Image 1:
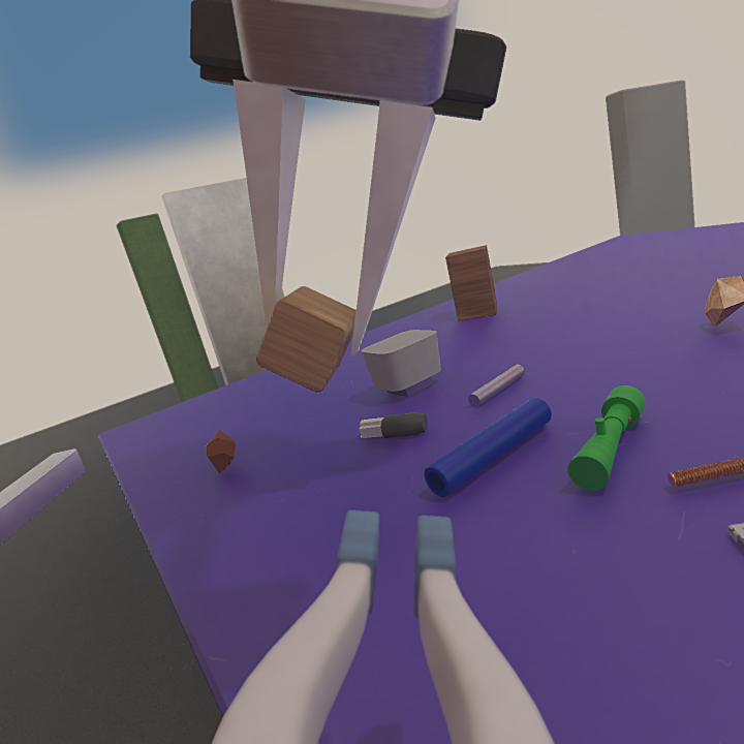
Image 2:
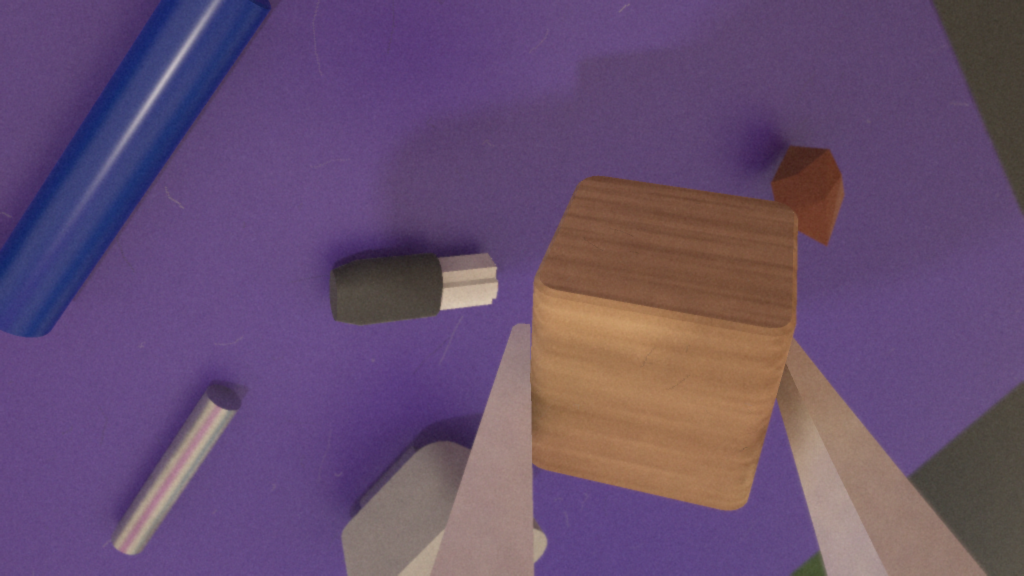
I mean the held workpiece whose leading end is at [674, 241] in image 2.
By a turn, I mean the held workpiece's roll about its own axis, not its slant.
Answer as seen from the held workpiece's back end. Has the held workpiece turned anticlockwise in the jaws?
yes
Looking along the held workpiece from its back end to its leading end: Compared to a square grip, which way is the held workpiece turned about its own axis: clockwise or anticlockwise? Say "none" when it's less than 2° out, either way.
anticlockwise
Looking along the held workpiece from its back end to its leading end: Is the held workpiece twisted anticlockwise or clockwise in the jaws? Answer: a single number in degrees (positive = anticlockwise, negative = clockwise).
15
